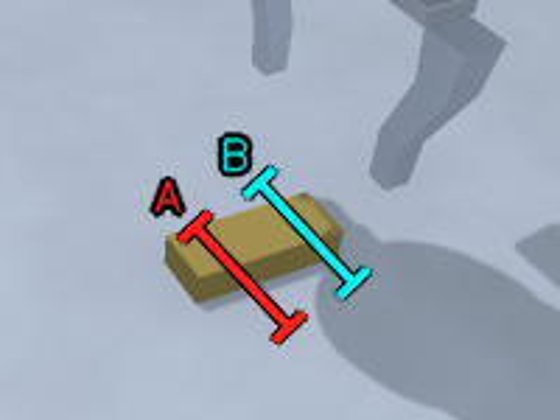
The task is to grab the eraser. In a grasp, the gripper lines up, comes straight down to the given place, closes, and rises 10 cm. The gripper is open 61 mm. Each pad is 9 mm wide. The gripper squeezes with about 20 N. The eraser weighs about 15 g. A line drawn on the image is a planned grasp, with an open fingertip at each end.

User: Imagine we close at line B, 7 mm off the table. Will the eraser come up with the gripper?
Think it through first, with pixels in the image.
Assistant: Open fingertips: [259, 182] and [353, 282]
Way in: clear.
The fingers overlap it by 6 mm from their tips.
Width at the pads: 23 mm
Once gripped, the pads press on it head-on.
Weight: about 15 g
Center of mass: [253, 246], 21 mm horizontally from the middle of where it's gripped
The pads can hold that.
Answer: Yes.
